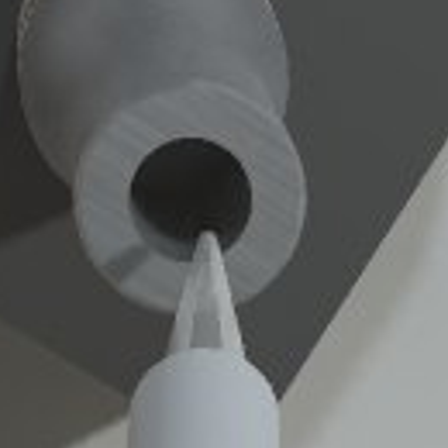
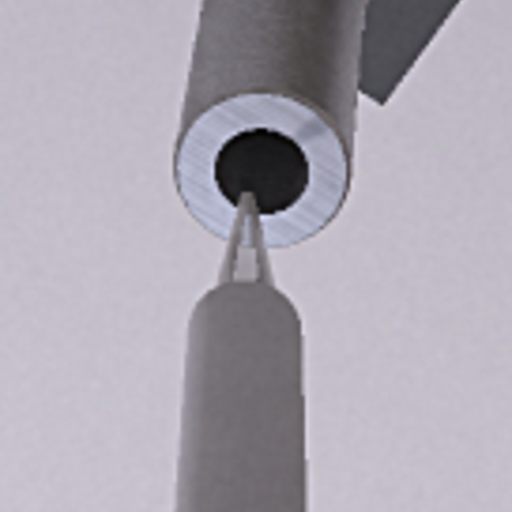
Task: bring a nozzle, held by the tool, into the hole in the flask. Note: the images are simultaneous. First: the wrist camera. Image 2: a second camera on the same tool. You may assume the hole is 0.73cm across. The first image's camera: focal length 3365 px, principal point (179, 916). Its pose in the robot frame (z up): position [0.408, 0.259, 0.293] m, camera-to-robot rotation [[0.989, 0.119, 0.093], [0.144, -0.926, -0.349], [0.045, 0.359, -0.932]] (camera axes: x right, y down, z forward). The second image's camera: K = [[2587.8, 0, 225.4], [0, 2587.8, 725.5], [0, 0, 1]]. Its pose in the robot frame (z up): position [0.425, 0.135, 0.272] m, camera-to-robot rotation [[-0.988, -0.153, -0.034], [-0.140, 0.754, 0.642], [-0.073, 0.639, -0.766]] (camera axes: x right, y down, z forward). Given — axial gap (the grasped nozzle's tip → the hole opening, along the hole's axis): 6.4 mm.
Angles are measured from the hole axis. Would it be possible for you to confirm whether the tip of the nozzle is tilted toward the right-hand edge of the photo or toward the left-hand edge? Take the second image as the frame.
It is tilted toward the left-hand edge.

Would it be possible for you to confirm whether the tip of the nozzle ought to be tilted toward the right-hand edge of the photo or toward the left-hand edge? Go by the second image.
It ought to be tilted toward the right-hand edge.

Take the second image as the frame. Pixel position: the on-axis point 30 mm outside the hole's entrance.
(234, 385)

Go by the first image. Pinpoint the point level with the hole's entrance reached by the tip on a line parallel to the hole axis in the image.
(201, 221)

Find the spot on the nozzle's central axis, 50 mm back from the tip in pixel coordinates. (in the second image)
(241, 488)

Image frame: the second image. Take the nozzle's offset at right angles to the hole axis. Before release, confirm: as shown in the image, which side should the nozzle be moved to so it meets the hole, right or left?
Right

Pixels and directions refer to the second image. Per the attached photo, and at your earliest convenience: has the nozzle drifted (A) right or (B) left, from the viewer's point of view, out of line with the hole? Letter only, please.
B

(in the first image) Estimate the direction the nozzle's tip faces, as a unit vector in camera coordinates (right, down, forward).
[0.01, -0.51, 0.86]

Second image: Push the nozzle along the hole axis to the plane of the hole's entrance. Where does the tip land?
(253, 157)

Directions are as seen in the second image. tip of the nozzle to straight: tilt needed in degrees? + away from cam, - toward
-10°

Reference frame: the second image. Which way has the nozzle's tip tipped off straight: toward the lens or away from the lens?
Away from the lens, by 10°.

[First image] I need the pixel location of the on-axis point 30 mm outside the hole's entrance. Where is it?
(219, 296)

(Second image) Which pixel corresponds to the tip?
(247, 198)

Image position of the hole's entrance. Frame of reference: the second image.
(261, 172)

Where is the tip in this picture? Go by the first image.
(207, 240)

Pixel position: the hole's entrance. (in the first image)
(190, 200)

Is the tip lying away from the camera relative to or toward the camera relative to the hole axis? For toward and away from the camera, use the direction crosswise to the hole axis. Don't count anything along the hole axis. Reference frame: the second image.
toward

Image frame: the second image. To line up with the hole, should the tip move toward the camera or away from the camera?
away

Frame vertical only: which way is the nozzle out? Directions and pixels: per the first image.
Toward the bottom

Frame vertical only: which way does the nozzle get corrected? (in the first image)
Toward the top
